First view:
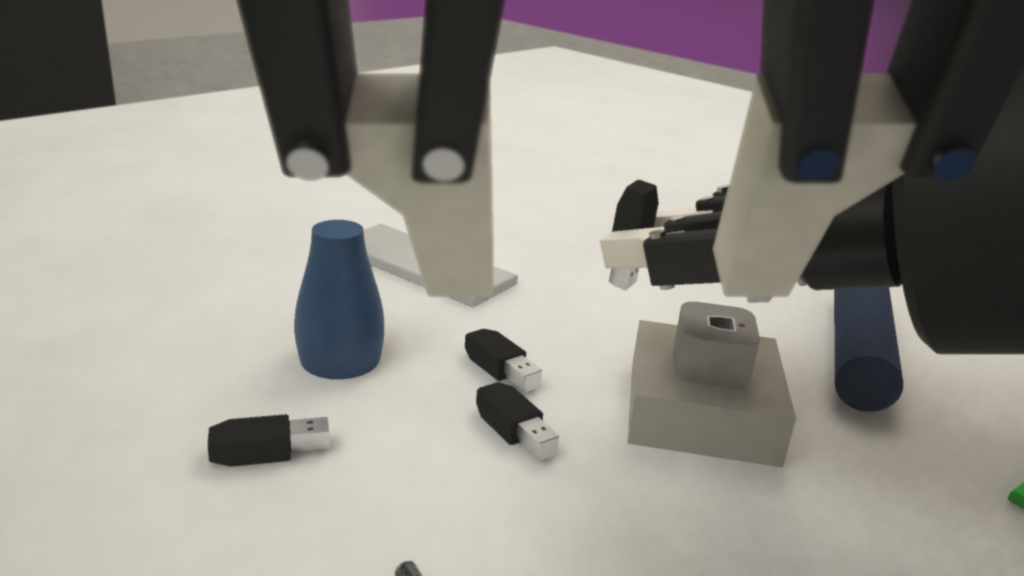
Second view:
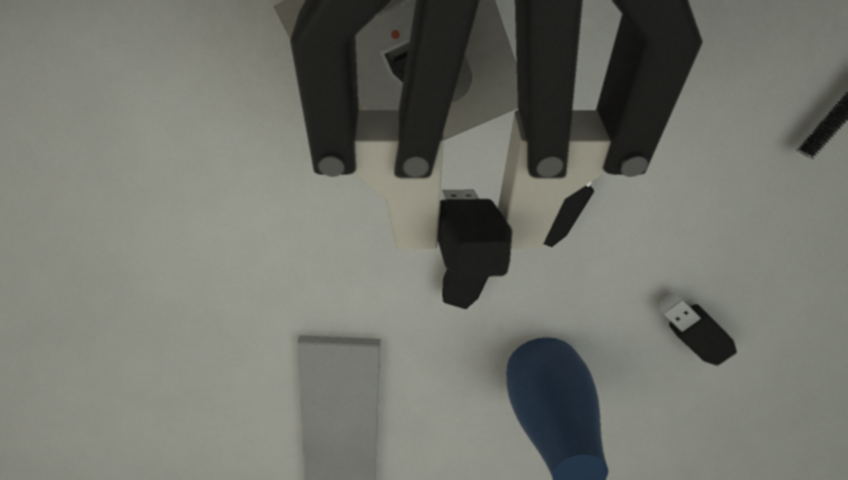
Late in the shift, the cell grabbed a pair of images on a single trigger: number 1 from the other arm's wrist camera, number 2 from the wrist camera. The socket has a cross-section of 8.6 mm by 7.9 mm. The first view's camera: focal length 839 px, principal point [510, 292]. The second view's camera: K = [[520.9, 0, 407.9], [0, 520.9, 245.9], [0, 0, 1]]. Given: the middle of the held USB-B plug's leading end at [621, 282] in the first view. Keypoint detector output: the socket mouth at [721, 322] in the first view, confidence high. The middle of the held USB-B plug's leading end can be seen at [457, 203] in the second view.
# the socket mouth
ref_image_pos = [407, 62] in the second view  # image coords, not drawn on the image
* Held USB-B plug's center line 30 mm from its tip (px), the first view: [638, 202]
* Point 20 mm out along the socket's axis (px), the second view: [407, 75]
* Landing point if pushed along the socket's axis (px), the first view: [618, 306]
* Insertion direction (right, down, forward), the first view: [-0.07, 0.89, 0.44]
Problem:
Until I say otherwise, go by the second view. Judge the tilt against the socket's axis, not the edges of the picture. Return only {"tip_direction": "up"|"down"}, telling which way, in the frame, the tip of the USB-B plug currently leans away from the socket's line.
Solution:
{"tip_direction": "down"}
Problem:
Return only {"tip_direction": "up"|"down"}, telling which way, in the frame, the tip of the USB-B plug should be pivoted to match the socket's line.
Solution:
{"tip_direction": "up"}
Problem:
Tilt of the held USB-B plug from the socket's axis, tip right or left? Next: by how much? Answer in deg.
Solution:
Left, 3°
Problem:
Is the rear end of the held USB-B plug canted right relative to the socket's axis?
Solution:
Yes
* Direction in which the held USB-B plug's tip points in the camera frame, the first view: [-0.11, 0.85, 0.52]
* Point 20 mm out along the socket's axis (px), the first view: [732, 269]
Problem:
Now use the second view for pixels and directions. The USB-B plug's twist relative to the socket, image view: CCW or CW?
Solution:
CW
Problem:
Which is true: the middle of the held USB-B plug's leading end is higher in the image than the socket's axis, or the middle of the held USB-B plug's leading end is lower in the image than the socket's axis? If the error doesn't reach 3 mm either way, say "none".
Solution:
Lower
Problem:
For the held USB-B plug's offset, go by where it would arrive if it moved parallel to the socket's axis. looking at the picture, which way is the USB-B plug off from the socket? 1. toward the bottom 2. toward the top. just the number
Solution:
1
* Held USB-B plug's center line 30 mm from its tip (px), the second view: [478, 248]
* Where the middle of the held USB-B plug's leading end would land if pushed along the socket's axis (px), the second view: [454, 190]
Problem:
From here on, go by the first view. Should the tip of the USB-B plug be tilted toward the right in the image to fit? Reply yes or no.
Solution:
yes
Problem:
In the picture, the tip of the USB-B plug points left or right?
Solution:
left
